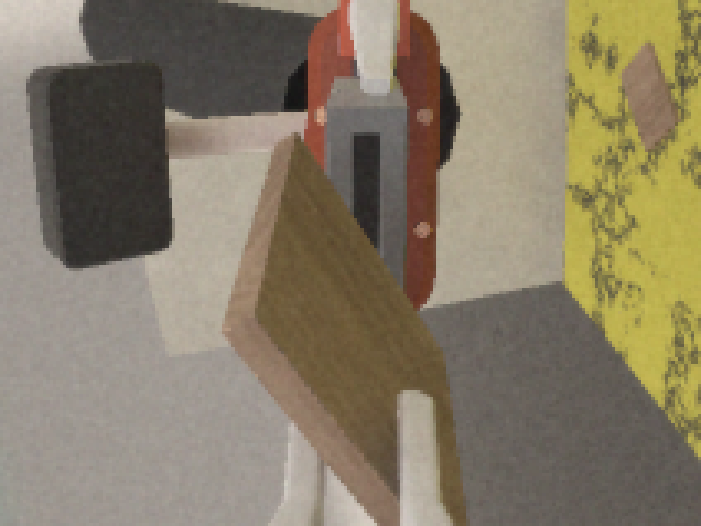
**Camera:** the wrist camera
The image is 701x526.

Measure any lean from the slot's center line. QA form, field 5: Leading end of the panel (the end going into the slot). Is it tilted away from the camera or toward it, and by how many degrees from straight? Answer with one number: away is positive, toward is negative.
-8°
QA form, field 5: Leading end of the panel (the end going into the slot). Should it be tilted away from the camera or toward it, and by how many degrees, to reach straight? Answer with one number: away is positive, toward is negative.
8°
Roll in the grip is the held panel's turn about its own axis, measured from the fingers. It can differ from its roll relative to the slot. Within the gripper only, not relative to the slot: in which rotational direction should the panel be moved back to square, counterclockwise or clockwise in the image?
Clockwise
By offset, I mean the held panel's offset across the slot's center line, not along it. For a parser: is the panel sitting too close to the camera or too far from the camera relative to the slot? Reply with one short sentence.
It is too close to the camera.
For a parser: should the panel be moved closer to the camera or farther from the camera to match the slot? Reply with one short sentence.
It should be moved farther from the camera.
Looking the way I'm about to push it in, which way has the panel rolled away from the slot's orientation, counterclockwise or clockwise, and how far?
Counterclockwise, 31°.
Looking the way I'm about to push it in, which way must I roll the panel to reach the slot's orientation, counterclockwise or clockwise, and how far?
Clockwise, 31°.
